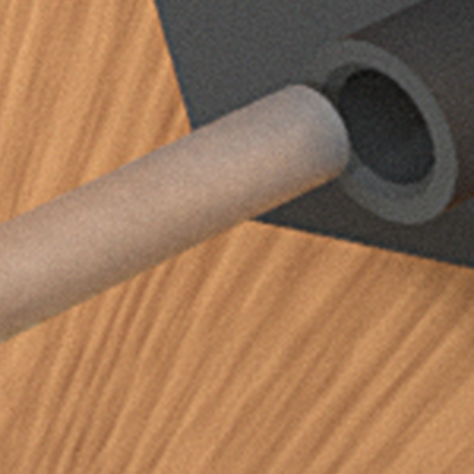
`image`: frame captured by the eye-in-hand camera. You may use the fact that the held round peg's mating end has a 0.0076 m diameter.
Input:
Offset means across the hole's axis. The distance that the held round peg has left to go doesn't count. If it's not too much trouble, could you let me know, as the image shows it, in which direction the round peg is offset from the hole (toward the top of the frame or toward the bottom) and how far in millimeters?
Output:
Toward the top of the frame, 2.1 mm

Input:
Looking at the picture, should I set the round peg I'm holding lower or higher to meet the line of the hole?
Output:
lower

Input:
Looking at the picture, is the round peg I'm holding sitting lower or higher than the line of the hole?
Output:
higher

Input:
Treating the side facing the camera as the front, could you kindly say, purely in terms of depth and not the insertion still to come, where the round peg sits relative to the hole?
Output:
Behind it
